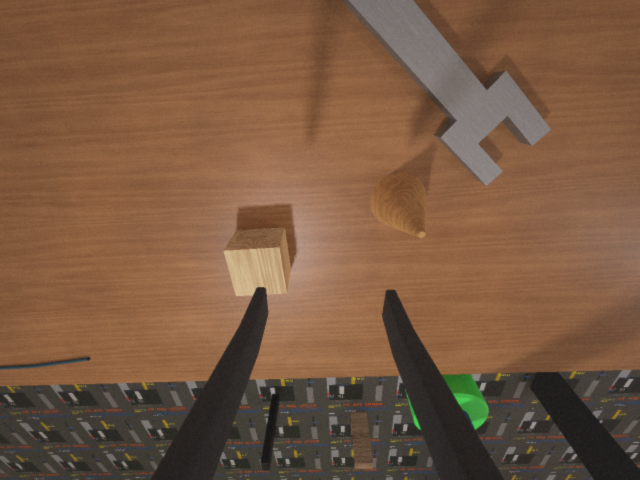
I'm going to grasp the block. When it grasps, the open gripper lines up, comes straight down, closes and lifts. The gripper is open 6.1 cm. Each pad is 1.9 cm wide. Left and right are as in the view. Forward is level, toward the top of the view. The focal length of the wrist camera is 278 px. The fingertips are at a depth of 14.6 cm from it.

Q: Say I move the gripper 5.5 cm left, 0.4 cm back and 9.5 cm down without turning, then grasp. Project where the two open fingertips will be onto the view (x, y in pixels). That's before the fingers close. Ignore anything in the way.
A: [222, 229] and [295, 231]

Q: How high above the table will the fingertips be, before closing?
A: 1.1 cm

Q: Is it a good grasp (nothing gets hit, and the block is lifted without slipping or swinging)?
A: Yes
